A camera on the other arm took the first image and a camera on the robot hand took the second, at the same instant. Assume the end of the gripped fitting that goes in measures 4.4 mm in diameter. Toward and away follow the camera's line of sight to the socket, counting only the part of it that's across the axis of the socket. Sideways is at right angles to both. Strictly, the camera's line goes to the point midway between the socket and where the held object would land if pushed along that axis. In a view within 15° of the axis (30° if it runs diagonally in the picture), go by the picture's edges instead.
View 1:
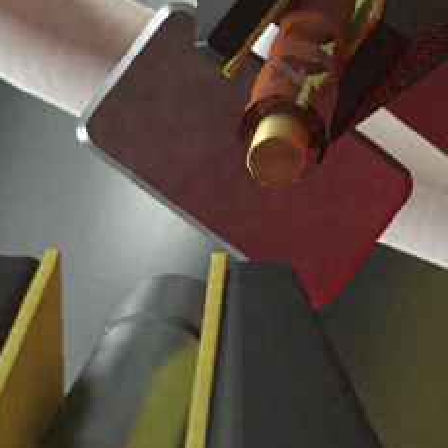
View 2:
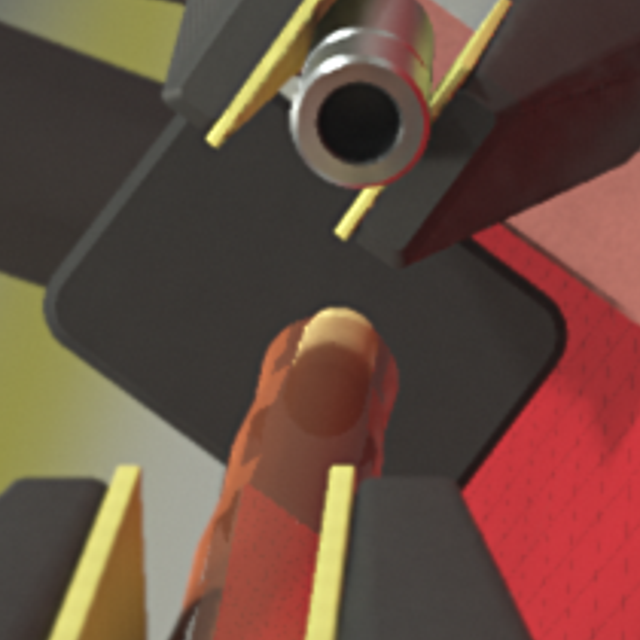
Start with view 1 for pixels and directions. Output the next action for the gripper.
Tilt the gripped fitting's rear end 2.5° to the right, pivoting on its leading end. Shift the gripped fitting 2 mm to the left and 9 mm further from the camera. Then slide it straight in.
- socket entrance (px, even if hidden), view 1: [177, 328]
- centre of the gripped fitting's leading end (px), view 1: [275, 162]
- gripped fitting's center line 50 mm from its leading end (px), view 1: [321, 6]
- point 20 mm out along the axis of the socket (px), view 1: [227, 223]
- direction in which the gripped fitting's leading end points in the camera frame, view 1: [-0.09, 0.29, -0.95]
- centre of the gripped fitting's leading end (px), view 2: [340, 342]
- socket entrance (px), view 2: [360, 124]
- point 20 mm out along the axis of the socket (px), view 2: [343, 223]
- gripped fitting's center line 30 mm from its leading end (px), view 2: [273, 587]
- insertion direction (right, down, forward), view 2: [-0.03, -0.29, 0.96]
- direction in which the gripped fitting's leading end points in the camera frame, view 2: [0.02, -0.29, 0.96]
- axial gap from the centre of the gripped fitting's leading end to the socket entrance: 13 mm
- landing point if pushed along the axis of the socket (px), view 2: [351, 266]
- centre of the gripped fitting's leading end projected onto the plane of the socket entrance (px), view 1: [248, 226]
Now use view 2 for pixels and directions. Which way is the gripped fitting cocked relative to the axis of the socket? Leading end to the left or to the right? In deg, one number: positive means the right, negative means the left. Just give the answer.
2.5
